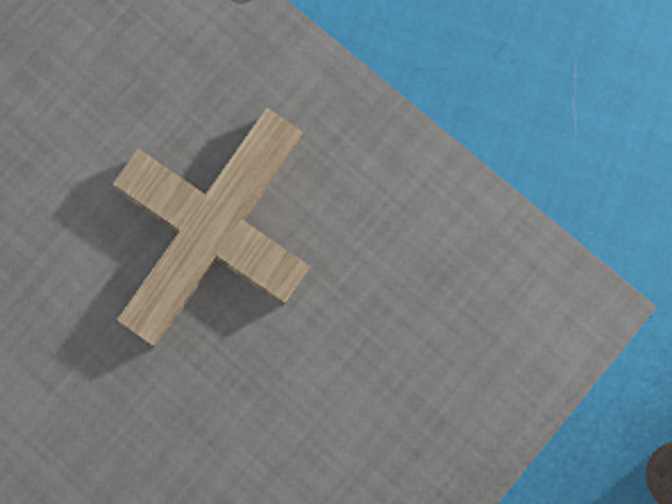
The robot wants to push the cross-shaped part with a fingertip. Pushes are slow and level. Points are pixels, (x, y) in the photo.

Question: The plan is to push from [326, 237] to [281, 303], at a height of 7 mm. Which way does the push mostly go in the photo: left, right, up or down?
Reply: down

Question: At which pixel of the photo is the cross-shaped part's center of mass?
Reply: [211, 227]

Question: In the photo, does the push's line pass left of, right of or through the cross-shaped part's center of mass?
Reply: Right of it

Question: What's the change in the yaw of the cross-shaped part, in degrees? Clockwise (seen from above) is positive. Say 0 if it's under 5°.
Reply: 26
